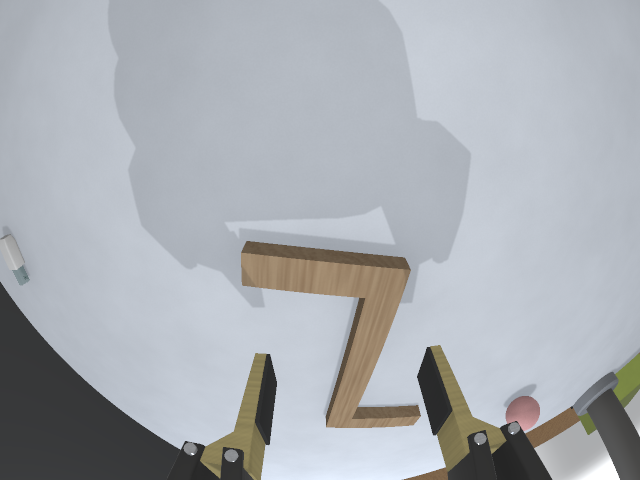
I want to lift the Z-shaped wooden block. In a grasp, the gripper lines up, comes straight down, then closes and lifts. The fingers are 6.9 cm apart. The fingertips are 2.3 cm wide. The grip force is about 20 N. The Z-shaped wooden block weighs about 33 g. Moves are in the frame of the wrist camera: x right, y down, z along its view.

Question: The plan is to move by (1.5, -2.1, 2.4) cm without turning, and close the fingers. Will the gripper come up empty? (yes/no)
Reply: no

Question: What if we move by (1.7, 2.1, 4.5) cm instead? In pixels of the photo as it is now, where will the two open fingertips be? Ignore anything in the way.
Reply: (314, 367) and (420, 360)

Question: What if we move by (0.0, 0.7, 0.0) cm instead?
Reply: (274, 382) and (419, 375)

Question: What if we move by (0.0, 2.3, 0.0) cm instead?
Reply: (276, 408) and (416, 402)

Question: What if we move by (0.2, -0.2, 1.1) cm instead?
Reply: (280, 356) and (418, 350)

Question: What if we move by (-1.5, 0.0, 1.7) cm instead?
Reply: (250, 353) and (382, 351)
